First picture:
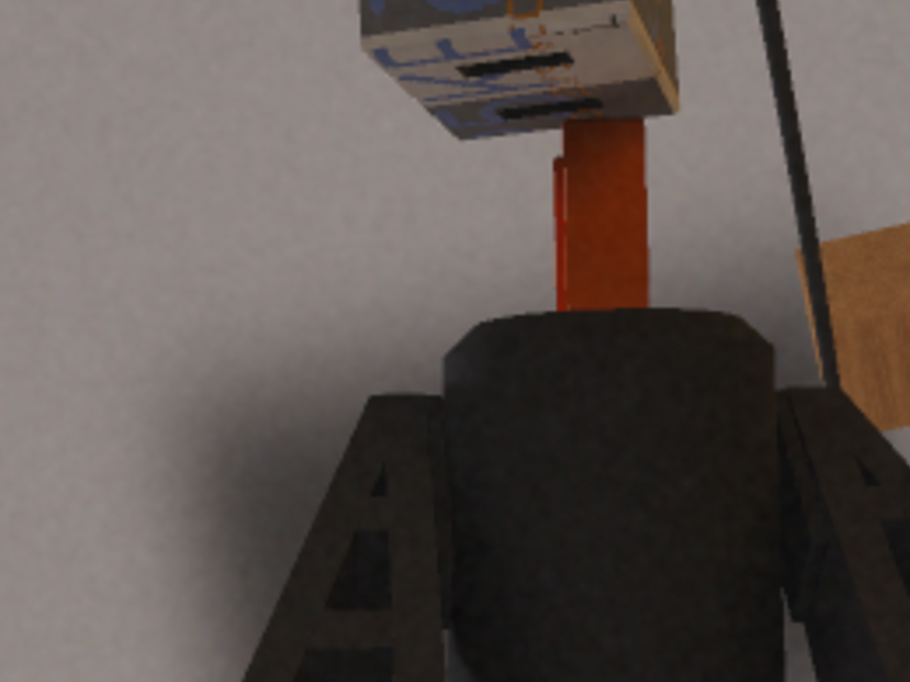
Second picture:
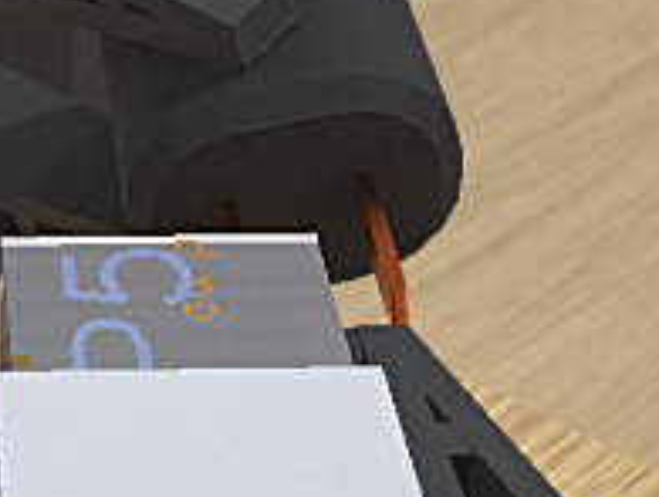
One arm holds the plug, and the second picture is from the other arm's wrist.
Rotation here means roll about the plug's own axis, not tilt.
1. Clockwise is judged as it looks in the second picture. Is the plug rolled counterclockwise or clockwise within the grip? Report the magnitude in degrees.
clockwise, 3°

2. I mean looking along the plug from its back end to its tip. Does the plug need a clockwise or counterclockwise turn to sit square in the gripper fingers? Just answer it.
clockwise
